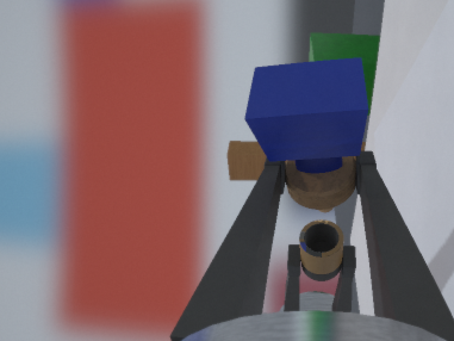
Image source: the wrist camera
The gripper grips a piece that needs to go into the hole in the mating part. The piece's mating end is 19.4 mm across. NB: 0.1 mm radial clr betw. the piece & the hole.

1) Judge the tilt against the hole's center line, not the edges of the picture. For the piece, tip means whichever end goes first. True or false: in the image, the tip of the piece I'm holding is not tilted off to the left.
True

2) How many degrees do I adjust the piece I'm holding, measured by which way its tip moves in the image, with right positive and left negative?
-5.3°

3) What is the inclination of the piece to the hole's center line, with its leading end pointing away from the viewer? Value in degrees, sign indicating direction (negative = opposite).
0.9

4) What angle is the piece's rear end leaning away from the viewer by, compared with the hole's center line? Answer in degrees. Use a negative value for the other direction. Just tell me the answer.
-0.9

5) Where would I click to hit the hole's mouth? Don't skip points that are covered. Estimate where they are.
(321, 237)

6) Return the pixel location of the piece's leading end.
(325, 205)

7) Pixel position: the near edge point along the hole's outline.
(321, 252)

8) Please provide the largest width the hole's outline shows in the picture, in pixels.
34

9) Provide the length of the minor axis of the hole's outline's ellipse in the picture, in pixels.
28

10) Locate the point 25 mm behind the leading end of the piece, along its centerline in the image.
(320, 174)

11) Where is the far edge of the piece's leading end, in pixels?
(325, 199)

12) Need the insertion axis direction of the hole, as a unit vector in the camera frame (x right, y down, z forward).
[0.05, 0.67, 0.74]

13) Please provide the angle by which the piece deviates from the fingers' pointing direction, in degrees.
66.8

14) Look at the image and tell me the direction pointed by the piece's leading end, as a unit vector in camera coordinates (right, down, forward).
[0.14, 0.66, 0.74]

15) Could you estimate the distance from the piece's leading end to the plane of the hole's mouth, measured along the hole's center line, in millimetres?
29.7

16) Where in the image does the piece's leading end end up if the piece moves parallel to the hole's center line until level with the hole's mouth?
(325, 236)

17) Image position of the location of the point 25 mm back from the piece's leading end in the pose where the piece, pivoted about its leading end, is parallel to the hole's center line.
(325, 174)

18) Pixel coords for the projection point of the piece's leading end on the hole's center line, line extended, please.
(321, 206)
